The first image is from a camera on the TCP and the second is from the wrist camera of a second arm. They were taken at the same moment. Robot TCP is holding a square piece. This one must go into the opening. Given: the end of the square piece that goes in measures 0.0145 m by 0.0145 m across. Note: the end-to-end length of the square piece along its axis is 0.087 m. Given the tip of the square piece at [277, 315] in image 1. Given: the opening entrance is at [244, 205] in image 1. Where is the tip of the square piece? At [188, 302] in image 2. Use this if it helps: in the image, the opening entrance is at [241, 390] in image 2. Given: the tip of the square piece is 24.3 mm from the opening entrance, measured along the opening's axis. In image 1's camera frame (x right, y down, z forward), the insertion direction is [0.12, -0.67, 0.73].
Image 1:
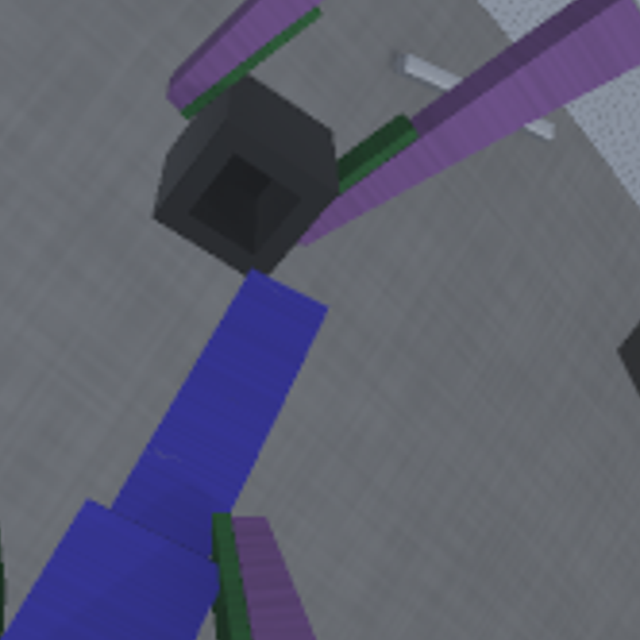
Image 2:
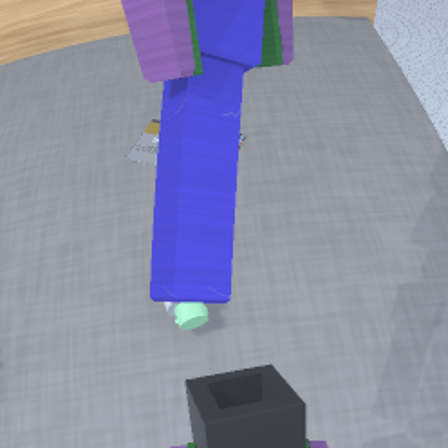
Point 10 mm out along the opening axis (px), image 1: [243, 229]
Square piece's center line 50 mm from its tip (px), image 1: [169, 518]
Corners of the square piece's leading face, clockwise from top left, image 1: [255, 271], [324, 305], [298, 356], [233, 323]
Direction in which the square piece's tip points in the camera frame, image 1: [0.40, -0.69, 0.60]
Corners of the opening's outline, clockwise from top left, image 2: [206, 383], [260, 373], [279, 397], [219, 409]
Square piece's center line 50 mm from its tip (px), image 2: [200, 105]
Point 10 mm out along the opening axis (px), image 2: [238, 354]
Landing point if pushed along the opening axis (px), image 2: [199, 391]
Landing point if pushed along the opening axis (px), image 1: [278, 248]
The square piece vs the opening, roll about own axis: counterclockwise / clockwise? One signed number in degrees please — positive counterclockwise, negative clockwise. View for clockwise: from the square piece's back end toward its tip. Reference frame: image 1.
16
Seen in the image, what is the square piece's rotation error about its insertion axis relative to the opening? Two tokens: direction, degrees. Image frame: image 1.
anticlockwise 16
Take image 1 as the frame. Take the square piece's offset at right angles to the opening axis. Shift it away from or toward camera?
Toward
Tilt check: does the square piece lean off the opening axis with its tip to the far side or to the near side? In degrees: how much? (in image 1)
Near side, 6 degrees
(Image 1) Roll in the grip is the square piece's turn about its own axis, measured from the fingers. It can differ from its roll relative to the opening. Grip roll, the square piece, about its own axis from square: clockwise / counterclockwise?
Clockwise
